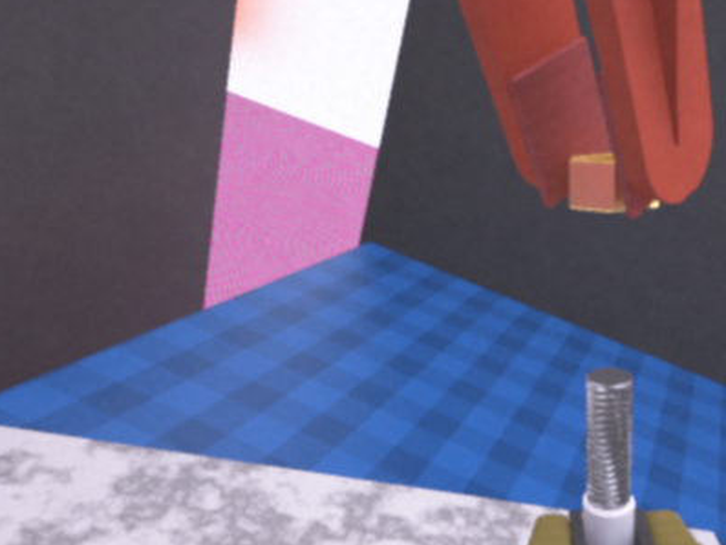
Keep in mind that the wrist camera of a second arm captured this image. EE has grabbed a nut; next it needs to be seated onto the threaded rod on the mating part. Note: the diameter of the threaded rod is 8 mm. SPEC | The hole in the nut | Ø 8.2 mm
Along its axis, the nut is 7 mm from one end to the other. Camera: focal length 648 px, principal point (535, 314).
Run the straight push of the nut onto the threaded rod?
Yes. It's lined up and straight, so slide it straight on.
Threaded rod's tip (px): (609, 376)
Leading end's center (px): (613, 204)
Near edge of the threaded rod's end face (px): (609, 386)
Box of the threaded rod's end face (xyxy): [586, 367, 632, 386]
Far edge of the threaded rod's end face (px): (609, 367)
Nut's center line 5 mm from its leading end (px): (613, 170)
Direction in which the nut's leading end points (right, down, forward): [0.03, 0.94, 0.33]
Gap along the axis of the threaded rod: 28.4 mm
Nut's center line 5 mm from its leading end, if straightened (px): (613, 170)
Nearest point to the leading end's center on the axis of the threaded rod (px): (610, 204)
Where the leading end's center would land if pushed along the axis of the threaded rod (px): (611, 375)
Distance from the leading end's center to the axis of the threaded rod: 0.6 mm
